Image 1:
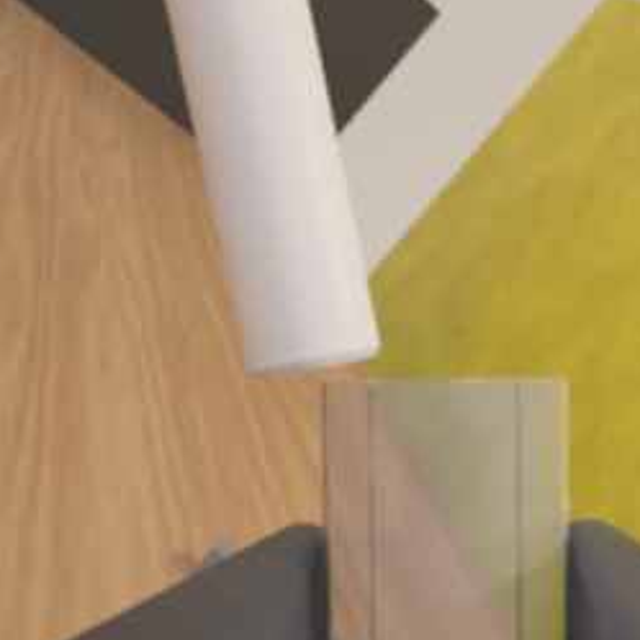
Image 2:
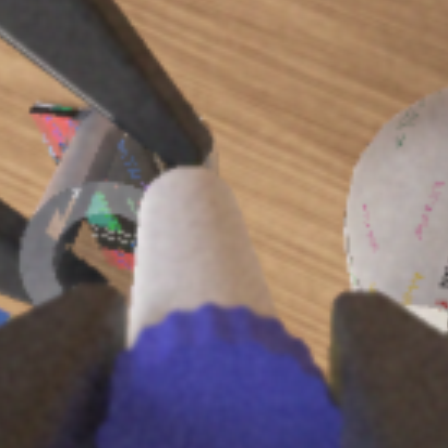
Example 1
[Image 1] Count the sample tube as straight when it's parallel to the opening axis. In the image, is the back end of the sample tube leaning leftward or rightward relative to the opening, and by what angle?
Leftward, 11.1°
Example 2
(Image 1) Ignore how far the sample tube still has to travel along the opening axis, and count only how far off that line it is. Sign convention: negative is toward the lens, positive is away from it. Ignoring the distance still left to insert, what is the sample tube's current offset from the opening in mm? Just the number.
6.2
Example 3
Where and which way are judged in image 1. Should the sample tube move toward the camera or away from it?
toward
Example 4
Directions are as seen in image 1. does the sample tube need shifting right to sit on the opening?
yes
